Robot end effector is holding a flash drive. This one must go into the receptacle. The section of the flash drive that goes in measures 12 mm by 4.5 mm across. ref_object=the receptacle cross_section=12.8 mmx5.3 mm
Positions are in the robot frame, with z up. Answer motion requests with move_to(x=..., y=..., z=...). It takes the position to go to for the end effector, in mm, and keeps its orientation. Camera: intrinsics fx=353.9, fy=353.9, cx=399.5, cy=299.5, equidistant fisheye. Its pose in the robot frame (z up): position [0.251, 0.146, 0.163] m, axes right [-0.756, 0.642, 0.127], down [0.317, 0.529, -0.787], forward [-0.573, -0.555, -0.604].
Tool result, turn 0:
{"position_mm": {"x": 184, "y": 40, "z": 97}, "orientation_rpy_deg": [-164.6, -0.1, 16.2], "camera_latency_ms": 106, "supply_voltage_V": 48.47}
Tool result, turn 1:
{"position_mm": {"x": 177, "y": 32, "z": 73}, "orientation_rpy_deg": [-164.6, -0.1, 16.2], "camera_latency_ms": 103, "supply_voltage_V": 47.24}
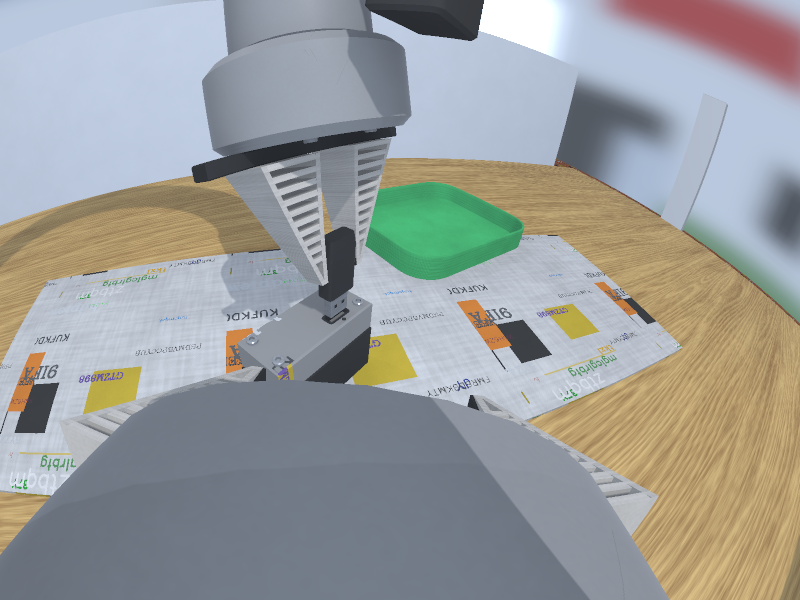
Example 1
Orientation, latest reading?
[-164.6, -0.1, 16.2]
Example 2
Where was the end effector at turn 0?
{"x": 184, "y": 40, "z": 97}
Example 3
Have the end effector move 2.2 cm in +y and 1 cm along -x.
move_to(x=167, y=54, z=73)
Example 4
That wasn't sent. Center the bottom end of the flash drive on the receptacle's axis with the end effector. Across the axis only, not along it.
move_to(x=177, y=32, z=73)
